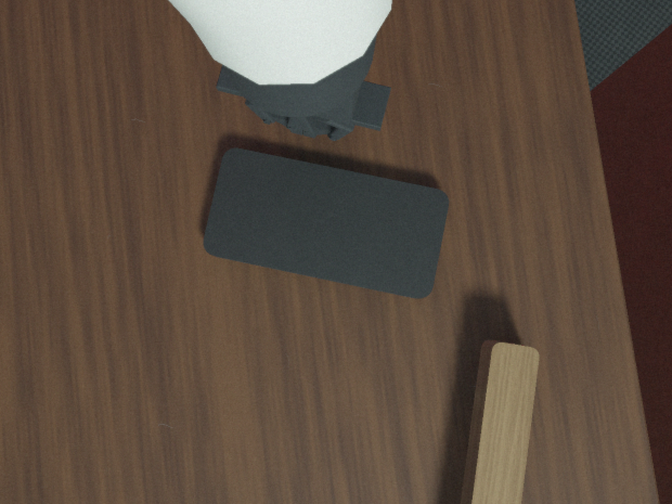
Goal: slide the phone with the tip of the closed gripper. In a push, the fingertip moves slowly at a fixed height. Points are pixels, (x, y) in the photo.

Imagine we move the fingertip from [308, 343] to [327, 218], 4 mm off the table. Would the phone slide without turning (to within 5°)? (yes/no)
yes
